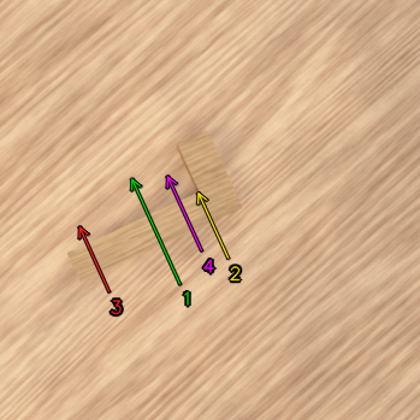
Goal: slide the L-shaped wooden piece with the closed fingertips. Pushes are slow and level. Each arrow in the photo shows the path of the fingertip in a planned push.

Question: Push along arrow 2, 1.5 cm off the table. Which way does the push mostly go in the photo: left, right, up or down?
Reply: up

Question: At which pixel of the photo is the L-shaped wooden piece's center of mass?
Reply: [166, 214]

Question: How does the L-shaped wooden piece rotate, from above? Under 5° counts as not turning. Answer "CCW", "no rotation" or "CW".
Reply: CCW
